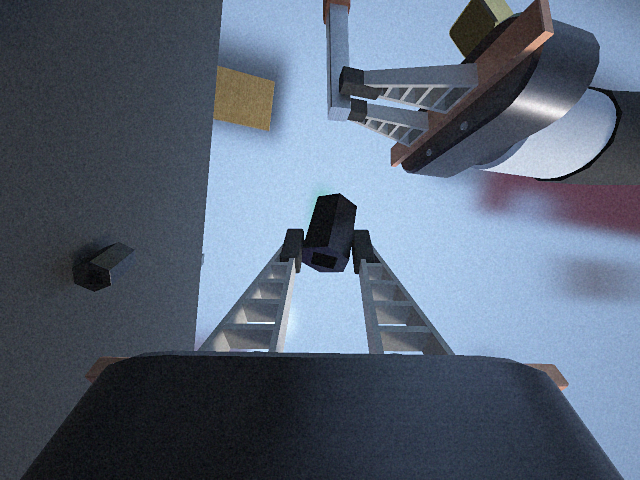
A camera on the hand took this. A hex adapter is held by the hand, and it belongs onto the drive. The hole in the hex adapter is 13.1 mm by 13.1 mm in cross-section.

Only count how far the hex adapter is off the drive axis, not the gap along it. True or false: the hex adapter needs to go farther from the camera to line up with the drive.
False
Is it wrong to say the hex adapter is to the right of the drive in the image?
Yes
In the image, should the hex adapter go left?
No
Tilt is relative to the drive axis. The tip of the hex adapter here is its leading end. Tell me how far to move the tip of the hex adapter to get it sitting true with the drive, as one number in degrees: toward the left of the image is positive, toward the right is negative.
10°
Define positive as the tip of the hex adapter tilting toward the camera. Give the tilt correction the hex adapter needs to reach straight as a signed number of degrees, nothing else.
29
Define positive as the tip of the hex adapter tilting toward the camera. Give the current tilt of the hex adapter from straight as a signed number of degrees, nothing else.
-29
